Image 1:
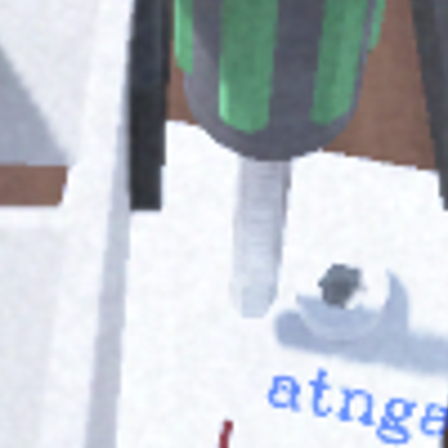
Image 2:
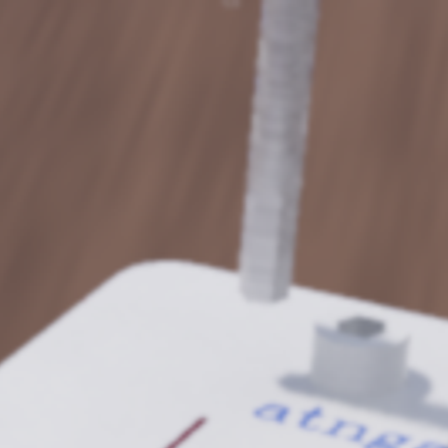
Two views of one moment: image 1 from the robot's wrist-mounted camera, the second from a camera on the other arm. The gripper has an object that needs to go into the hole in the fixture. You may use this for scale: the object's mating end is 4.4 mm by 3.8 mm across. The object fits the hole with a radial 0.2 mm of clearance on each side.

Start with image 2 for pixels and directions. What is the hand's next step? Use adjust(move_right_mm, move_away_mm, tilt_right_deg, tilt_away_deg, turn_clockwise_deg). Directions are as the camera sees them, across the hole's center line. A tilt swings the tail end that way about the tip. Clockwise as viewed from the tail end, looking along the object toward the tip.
adjust(8.5, 0.1, -1, -2, 12)
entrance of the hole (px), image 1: (343, 286)
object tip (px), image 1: (252, 298)
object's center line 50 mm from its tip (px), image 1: (271, 98)
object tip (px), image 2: (263, 296)
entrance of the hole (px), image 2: (362, 326)
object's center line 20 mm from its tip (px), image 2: (284, 68)
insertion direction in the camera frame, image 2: [0.02, 0.84, 0.55]
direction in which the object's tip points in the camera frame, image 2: [-0.01, 0.85, 0.52]
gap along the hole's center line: 2.3 mm
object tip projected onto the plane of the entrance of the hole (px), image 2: (261, 321)
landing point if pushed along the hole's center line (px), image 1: (252, 304)
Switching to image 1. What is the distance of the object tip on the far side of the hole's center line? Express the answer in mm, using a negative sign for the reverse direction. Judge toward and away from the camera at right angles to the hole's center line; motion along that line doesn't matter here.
-2.6
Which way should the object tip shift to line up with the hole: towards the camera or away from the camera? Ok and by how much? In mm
away, 2.6 mm
